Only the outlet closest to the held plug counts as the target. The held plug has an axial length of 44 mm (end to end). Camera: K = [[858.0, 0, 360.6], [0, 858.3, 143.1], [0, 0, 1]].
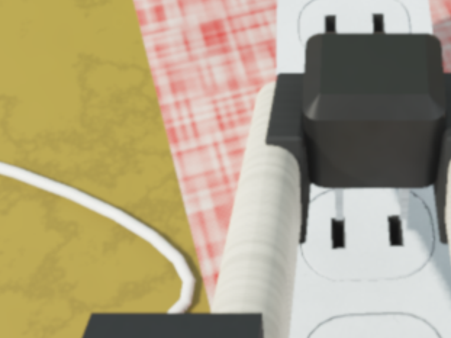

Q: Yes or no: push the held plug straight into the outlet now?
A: No. Turn the held plug 3° counterclockwise, as seen from its upper end. Move the held plug 0.8 mm left and 4.2 mm away from the camera. Then slide it straight in.
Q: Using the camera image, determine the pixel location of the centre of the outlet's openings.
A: (366, 231)
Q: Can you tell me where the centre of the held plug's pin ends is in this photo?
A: (371, 207)
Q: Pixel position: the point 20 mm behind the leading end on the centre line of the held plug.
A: (372, 149)
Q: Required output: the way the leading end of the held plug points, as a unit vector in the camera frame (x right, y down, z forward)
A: [0.00, 0.58, 0.81]
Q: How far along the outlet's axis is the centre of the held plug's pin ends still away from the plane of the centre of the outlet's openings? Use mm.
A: 17.3 mm
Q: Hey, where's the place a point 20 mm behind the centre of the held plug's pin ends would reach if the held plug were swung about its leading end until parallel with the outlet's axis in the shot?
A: (372, 149)
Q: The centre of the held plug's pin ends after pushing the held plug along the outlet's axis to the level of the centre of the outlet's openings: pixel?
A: (370, 248)
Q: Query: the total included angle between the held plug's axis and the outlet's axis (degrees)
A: 0°
